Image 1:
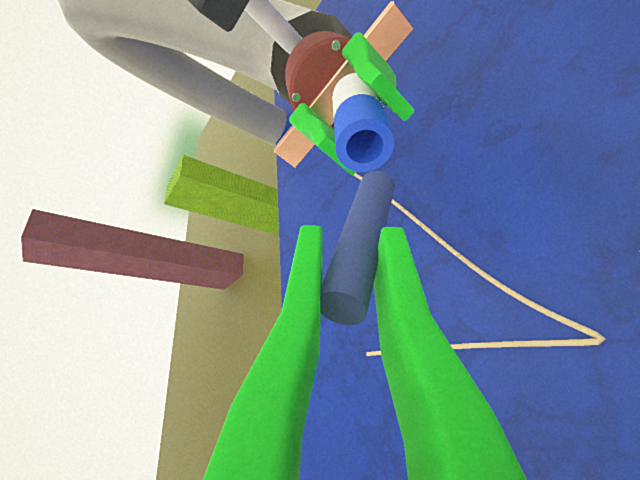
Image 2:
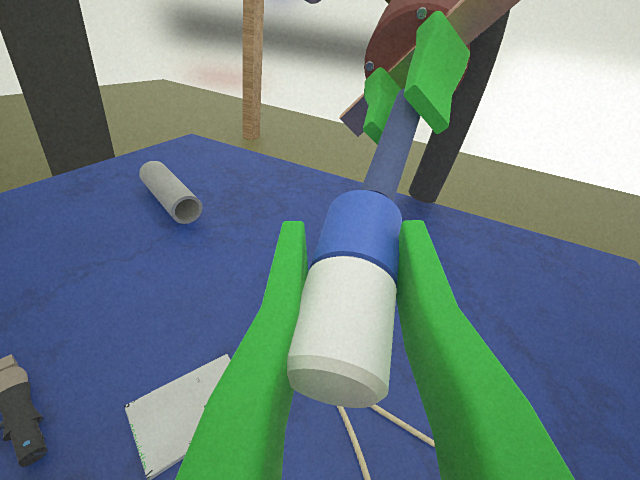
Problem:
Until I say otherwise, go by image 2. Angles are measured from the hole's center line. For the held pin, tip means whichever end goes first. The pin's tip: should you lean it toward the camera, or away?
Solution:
toward
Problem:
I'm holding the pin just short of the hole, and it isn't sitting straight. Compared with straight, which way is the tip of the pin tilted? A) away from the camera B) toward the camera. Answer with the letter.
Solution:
A
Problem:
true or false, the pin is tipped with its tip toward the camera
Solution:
false
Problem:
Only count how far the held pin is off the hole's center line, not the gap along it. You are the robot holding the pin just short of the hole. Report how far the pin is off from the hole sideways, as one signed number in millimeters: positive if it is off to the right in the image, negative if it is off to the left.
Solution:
+2.4 mm
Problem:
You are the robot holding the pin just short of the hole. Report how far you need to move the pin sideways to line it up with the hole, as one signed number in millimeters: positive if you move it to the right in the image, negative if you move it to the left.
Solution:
-2.4 mm
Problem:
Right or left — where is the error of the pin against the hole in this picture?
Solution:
Right
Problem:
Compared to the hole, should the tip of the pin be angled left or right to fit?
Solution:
Right.
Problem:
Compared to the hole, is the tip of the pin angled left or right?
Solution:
Left.
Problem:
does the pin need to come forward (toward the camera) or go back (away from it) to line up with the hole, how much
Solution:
forward, 6.6 mm
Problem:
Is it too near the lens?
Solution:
No
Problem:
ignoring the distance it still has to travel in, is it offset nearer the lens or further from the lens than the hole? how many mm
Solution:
further from the lens, 6.6 mm
